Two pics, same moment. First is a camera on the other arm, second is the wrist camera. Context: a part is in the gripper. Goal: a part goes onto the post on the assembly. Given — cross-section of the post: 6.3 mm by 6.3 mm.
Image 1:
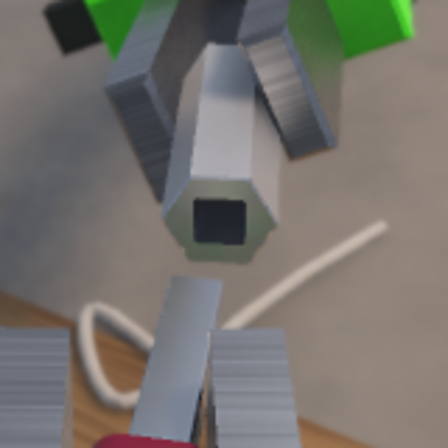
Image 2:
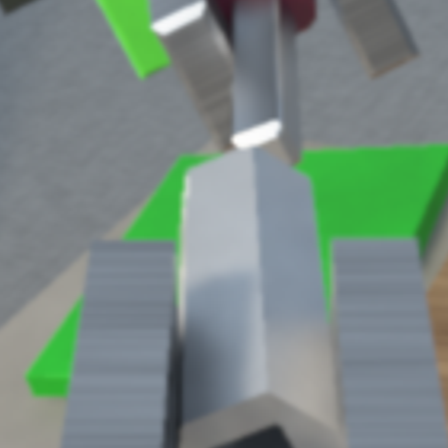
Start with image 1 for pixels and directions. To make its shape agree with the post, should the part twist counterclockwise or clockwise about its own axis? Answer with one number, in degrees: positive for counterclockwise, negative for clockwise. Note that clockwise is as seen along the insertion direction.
+1
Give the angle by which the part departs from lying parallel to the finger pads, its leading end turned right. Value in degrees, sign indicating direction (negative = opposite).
+2
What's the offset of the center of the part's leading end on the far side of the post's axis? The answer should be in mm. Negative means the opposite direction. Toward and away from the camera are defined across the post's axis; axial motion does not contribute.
-4
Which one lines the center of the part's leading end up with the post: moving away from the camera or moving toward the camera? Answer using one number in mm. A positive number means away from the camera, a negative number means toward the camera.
+4
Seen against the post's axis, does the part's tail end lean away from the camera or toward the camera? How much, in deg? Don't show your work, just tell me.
3° toward
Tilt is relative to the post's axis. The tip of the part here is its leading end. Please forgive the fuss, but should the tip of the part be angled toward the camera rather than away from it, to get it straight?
Yes
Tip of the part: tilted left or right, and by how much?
Right by 4°
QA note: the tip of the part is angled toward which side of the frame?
Right
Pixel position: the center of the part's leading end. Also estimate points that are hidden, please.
(219, 221)
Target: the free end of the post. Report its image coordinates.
(197, 296)
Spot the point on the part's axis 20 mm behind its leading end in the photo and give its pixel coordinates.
(226, 141)
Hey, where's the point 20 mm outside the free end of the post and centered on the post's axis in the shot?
(217, 212)
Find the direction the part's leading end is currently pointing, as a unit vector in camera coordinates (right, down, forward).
[-0.11, 0.40, -0.91]
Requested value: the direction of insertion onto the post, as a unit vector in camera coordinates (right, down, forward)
[-0.17, 0.33, -0.93]
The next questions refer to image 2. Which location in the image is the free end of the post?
(267, 156)
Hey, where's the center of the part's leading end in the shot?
(245, 203)
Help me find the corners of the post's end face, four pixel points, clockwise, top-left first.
(236, 147), (278, 130), (298, 165), (256, 181)
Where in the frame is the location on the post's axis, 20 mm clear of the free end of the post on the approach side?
(269, 278)
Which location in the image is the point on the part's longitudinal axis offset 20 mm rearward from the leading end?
(251, 327)
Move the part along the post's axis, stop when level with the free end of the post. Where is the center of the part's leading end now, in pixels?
(245, 136)
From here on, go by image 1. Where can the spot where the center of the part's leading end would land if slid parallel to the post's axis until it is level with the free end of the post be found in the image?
(208, 271)
